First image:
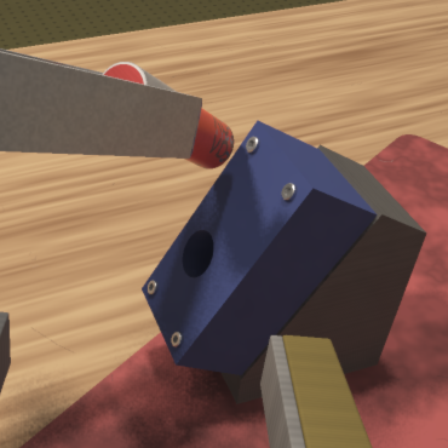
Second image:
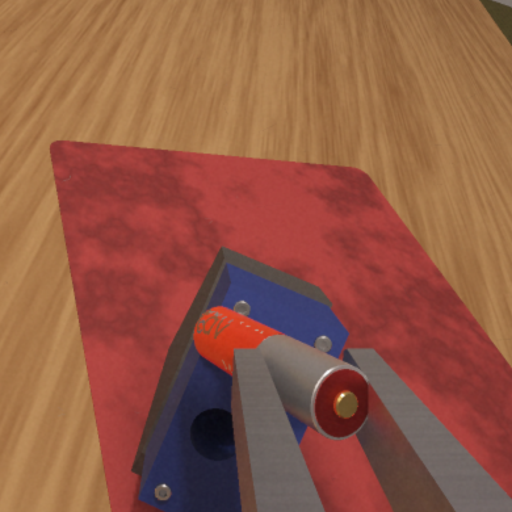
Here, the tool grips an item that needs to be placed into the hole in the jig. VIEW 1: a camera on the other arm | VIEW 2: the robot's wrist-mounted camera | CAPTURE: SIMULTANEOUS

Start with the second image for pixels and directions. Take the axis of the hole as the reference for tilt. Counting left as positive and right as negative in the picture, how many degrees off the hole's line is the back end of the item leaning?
-26°
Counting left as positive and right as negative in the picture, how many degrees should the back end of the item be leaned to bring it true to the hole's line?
26°
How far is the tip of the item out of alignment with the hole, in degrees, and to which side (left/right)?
26 degrees, left
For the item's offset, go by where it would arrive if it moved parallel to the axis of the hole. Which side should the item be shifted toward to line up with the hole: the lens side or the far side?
the far side
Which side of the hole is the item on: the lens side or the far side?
the lens side
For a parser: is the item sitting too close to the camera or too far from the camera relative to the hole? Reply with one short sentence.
It is too close to the camera.
